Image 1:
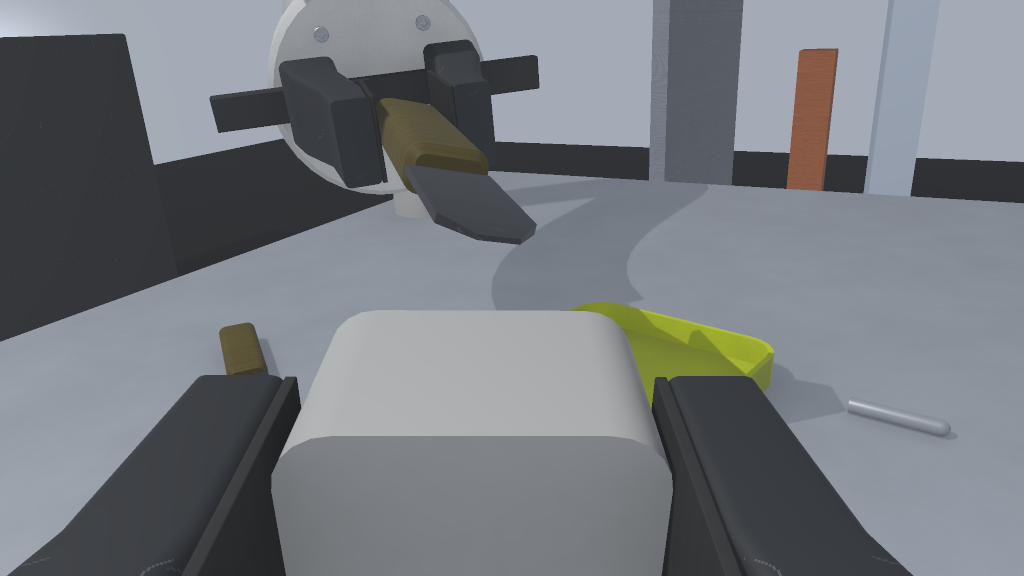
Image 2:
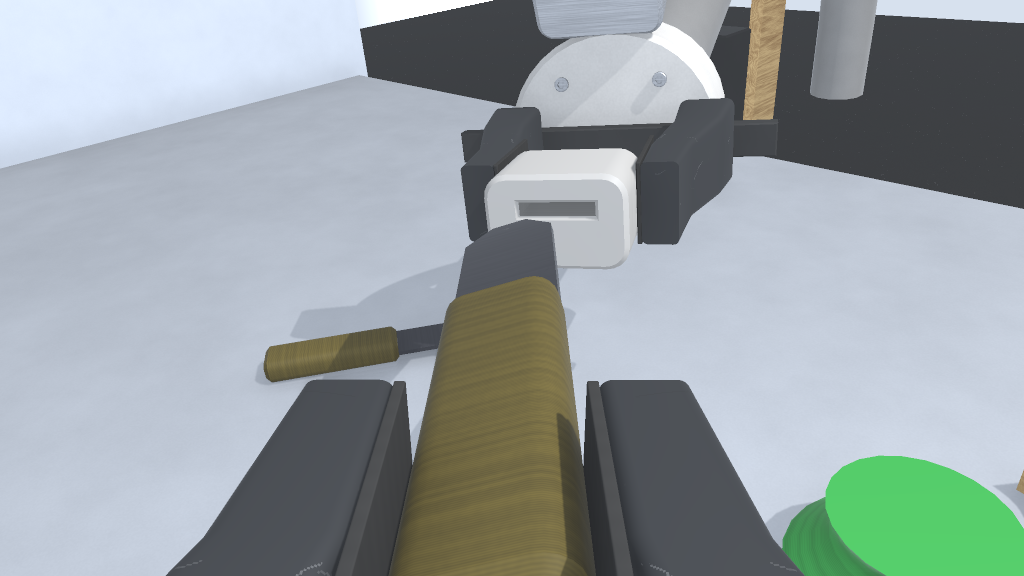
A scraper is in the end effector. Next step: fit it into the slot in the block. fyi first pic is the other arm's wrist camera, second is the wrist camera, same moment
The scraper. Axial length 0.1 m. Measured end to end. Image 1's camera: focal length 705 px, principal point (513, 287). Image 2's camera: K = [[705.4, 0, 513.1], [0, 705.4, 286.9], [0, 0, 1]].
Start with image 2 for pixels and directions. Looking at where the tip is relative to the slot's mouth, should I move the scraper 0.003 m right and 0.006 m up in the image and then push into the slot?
Not yet. That move goes the wrong way. Tilt the scraper's rear end 16° left, pivoting on its tip. Twist it 12° clockwise, as seen from its rear end. Shift the scraper 0.003 m right and 0.006 m down in the image. Then slide it straight in.

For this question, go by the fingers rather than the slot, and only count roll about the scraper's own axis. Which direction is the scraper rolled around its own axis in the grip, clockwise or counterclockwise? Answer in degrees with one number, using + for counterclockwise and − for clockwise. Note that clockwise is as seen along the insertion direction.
17

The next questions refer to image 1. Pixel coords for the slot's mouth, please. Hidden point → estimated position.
(477, 368)

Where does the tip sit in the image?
(499, 239)

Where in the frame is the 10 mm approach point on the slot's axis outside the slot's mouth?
(479, 330)

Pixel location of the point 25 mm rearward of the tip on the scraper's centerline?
(464, 195)

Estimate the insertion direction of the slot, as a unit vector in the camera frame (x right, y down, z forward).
[0.01, 0.43, -0.90]

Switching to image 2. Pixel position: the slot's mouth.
(555, 210)

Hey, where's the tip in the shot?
(509, 225)

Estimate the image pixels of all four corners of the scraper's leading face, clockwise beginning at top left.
(492, 228), (525, 218), (527, 223), (494, 232)

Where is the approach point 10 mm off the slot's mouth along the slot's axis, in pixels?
(545, 223)

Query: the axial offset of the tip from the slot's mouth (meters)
0.029

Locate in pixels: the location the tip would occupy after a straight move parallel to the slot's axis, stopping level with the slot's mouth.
(543, 185)

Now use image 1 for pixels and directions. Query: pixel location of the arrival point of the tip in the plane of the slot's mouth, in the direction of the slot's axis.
(497, 325)

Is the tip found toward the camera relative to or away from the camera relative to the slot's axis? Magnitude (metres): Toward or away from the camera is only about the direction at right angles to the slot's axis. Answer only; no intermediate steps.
0.006 m toward

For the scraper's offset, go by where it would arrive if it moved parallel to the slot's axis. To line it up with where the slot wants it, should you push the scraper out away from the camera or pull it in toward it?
Push out

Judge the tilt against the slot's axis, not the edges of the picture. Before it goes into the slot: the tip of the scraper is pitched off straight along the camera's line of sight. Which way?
Toward the lens
